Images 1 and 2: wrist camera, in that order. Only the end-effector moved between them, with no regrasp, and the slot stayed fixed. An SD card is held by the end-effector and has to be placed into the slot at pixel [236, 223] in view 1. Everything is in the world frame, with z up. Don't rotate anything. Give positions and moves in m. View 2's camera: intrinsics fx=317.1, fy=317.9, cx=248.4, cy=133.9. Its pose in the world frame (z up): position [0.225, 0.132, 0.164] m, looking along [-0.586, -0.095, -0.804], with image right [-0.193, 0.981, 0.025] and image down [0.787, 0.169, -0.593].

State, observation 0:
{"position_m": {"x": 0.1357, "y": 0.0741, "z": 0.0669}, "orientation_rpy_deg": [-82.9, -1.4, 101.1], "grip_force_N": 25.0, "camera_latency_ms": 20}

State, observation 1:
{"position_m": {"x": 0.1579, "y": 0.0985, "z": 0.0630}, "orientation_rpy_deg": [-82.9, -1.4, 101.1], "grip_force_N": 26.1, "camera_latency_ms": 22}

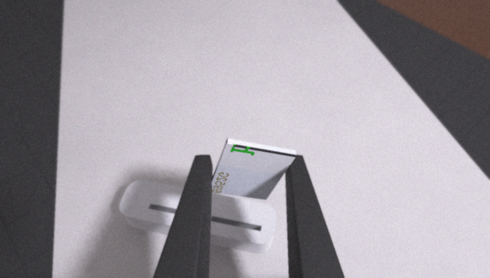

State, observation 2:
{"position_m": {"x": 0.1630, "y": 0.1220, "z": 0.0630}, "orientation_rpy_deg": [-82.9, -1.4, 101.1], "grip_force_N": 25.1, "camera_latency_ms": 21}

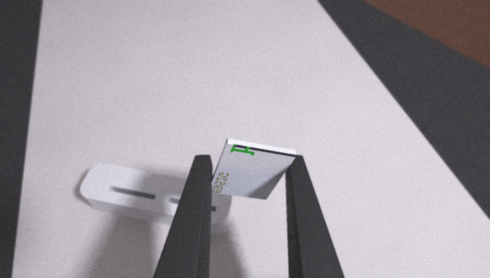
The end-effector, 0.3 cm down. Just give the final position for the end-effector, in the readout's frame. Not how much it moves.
{"x": 0.1630, "y": 0.1220, "z": 0.0600}
